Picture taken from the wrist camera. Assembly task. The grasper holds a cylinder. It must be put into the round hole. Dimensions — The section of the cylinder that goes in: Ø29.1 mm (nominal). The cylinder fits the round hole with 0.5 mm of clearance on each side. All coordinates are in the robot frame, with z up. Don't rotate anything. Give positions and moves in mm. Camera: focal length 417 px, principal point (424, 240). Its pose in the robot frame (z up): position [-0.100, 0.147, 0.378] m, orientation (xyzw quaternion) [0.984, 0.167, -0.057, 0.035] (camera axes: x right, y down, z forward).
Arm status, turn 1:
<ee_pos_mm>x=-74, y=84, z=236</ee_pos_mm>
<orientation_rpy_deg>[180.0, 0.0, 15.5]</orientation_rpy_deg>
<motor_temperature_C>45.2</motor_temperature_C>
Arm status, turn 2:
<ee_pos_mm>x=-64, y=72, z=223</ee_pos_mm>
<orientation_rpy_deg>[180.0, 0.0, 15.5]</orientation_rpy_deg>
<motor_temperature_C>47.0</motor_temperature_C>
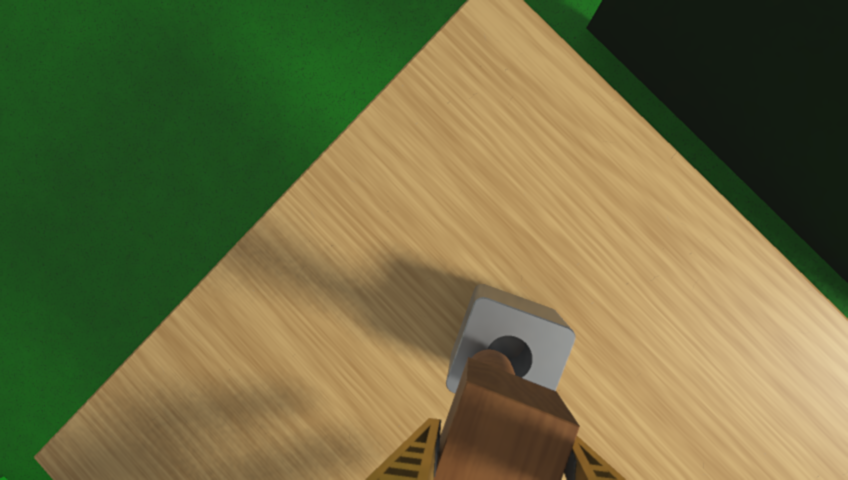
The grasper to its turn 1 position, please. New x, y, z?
x=-74, y=84, z=236
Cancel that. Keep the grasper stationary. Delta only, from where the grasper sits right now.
x=0, y=0, z=0
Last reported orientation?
[180.0, 0.0, 15.5]
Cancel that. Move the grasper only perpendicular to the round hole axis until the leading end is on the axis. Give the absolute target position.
x=-54, y=83, z=223
